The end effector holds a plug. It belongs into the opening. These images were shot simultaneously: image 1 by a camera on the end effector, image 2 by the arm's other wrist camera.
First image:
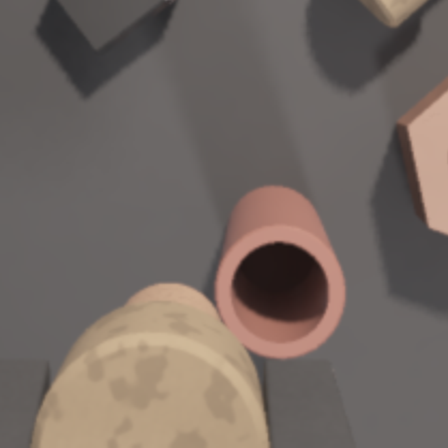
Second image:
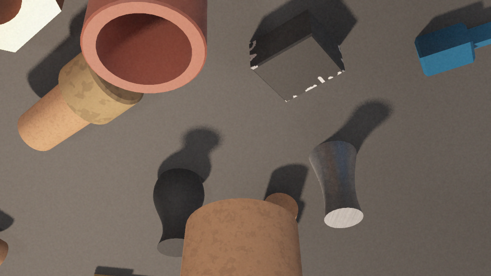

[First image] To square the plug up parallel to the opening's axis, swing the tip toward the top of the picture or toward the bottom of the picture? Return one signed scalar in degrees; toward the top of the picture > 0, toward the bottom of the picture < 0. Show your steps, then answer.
Tip at (168,340)
30 mm back along its center line: (157,409)
If it were straight, that would be at (145,407)
The difference has a component of 2.5 px toward the bottom of the picture
At about 9.29 px/mm, that's 2.5 / 9.29 = 0.3 mm
Its tail end leans asin(0.3 / 30) = 1° that way, so its tip points toward the top of the picture
Answer: -1
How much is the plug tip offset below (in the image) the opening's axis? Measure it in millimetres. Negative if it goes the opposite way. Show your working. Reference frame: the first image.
Tip at (168,340), opening at (279,291)
Gap along the axis ≈ 37.1 mm
Pushed straight in, it lands at (186,288)
Its miss has a component of 2.9 px toward the top of the picture
Scale that way ≈ 5.88 px/mm
Offset = 2.9 / 5.88 = 0.5 mm
Answer: -0.5
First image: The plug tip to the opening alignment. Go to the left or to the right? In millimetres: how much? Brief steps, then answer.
Tip at (168,340), opening at (279,291)
Gap along the axis ≈ 37.1 mm
Pushed straight in, it lands at (186,288)
Its miss has a component of 93.7 px to the left
Scale that way ≈ 5.7 px/mm
Offset = 93.7 / 5.7 = 16.4 mm
Answer: Right, 16.4 mm
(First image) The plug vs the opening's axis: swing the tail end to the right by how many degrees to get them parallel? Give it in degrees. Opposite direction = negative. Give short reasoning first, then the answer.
Tip at (168,340)
30 mm back along its center line: (157,409)
If it were straight, that would be at (145,407)
The difference has a component of 11.5 px to the right
At about 8.85 px/mm, that's 11.5 / 8.85 = 1.3 mm
Its tail end leans asin(1.3 / 30) = 2° that way, so its tip points to the left
Answer: -2
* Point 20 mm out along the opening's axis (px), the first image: (282,318)
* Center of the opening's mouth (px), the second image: (144,51)
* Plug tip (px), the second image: (241,229)
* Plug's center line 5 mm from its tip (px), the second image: (241,261)
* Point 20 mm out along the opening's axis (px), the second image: (134,136)
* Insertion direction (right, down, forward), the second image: [-0.04, -0.77, 0.63]
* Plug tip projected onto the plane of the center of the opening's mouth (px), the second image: (234,51)
